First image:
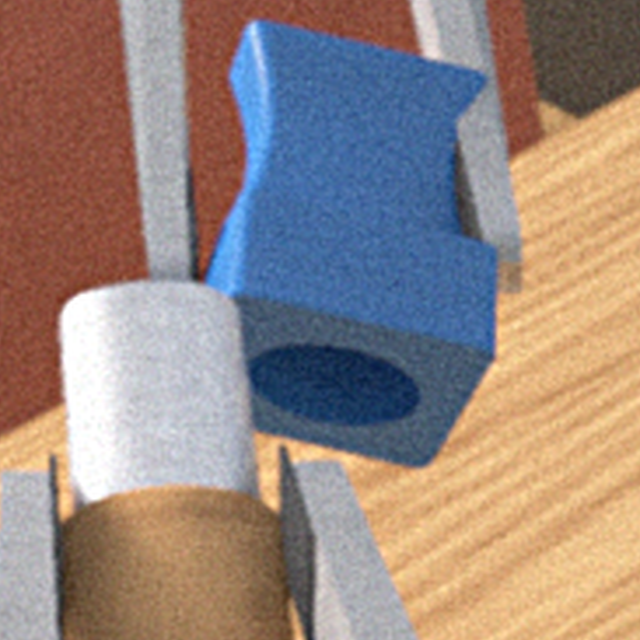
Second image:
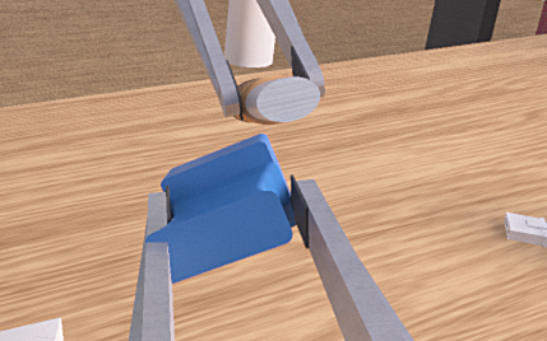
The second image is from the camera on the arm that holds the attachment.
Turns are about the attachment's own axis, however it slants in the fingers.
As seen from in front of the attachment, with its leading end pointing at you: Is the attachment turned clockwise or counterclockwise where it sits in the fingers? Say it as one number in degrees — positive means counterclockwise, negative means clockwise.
-18.0
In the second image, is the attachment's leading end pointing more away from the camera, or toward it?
away
